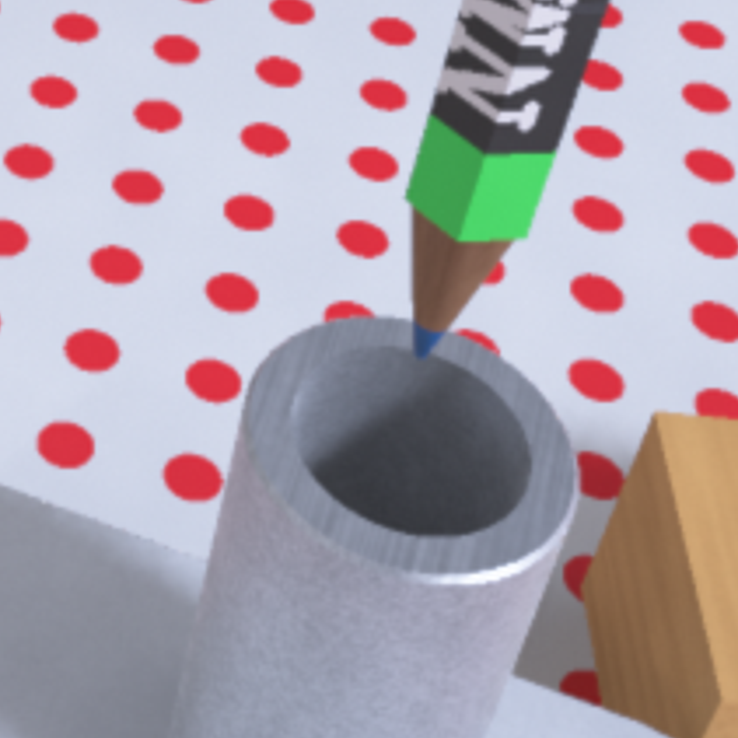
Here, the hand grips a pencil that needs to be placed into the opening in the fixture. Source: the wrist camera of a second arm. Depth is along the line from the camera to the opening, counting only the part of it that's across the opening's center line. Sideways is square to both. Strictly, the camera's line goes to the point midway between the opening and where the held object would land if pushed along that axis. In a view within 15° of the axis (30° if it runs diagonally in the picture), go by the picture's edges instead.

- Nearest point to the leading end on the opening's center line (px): (454, 295)
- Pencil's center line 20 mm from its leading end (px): (501, 102)
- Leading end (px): (420, 354)
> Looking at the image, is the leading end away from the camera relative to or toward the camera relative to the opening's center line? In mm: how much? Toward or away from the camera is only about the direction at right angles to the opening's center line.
Toward, 5.6 mm
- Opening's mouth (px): (410, 437)
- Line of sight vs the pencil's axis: 44°
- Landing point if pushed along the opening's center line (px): (377, 496)
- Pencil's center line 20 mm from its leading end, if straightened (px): (495, 101)
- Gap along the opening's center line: 13.4 mm
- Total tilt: 1°
